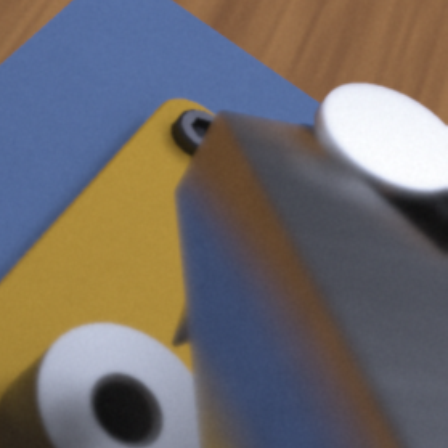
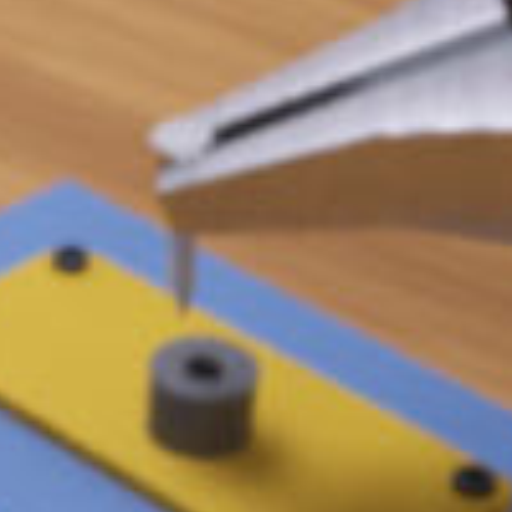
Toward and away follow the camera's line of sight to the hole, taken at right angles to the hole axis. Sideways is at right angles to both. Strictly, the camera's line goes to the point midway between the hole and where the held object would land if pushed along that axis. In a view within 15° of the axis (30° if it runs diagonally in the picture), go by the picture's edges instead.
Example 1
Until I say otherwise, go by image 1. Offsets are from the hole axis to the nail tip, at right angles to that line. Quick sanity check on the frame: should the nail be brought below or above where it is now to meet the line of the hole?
Below
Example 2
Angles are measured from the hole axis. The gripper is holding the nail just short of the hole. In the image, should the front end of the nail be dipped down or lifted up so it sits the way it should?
up
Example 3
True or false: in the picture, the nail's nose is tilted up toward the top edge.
False
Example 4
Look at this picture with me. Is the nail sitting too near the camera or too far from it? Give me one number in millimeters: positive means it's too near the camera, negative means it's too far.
-3.2 mm
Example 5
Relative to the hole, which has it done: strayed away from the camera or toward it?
away
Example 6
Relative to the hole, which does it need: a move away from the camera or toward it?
toward
